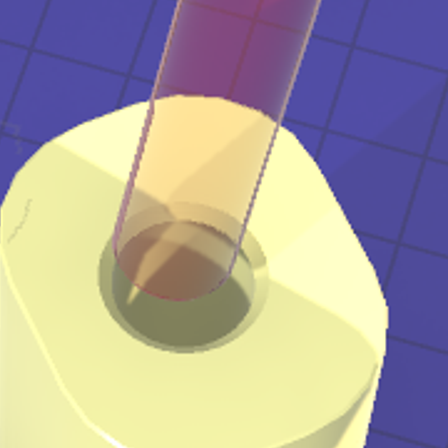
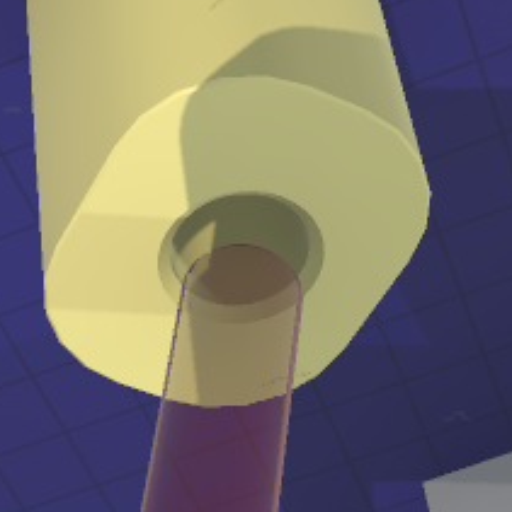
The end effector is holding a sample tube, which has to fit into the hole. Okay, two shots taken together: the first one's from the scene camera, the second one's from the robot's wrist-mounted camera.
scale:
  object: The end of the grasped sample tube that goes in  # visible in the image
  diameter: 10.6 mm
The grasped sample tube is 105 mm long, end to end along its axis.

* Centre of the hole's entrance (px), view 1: [183, 276]
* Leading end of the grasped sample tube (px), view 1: [171, 255]
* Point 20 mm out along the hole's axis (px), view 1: [196, 158]
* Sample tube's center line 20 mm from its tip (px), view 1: [216, 106]
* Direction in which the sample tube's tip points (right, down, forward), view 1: [-0.15, 0.55, 0.82]
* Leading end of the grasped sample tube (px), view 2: [243, 288]
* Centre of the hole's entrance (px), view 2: [241, 259]
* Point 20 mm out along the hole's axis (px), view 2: [266, 413]
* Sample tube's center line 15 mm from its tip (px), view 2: [226, 400]
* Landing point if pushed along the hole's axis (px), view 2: [240, 272]
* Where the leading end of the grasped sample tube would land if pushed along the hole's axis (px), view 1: [170, 267]

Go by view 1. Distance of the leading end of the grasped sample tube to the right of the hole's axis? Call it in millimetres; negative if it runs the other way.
-1

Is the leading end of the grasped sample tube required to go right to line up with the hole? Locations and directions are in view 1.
Yes

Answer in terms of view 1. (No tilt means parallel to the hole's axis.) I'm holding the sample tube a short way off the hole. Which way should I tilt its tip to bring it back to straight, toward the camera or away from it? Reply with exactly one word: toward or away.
away

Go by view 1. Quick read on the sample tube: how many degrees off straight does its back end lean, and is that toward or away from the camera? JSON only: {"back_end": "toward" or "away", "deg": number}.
{"back_end": "away", "deg": 9}

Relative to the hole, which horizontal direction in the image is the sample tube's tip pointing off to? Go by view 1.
Left

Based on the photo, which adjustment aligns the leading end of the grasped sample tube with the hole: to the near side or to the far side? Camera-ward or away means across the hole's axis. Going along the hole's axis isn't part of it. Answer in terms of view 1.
Near side

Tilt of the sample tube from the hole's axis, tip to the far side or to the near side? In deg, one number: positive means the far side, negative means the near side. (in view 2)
3

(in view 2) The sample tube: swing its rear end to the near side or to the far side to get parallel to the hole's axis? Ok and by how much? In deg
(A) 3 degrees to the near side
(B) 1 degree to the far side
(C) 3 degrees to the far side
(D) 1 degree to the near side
C

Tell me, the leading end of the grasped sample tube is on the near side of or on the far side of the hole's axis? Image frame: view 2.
Far side
